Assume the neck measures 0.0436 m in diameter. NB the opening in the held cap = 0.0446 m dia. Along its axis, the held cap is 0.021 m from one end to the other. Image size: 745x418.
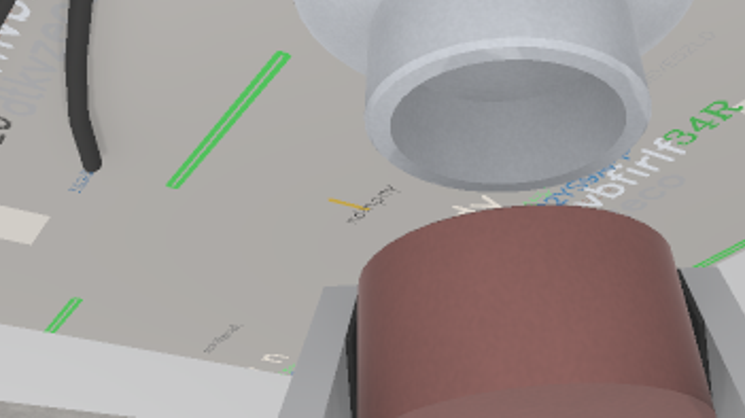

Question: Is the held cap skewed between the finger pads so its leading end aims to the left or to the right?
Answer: Left
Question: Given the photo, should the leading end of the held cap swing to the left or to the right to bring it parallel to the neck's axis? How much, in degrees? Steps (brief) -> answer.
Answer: Leading end at (515, 277)
10 mm back along its center line: (524, 349)
If it were straight, that would be at (521, 349)
The difference has a component of 3.1 px to the right
At about 6.78 px/mm, that's 3.1 / 6.78 = 0.5 mm
Its rear end leans asin(0.5 / 10) = 3° that way, so its leading end points to the left
Answer: 3° right
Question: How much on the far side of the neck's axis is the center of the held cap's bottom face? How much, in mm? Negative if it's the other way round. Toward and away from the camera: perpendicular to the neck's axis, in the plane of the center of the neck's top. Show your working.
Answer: Leading end at (515, 277), neck at (507, 127)
Gap along the axis ≈ 12.7 mm
Pushed straight on, it lands at (508, 196)
Its miss has a component of 69.0 px further from the camera
Scale that way ≈ 3.08 px/mm
Offset = 69.0 / 3.08 = 22.4 mm
Answer: +22.4
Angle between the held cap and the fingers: 43°
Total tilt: 3°
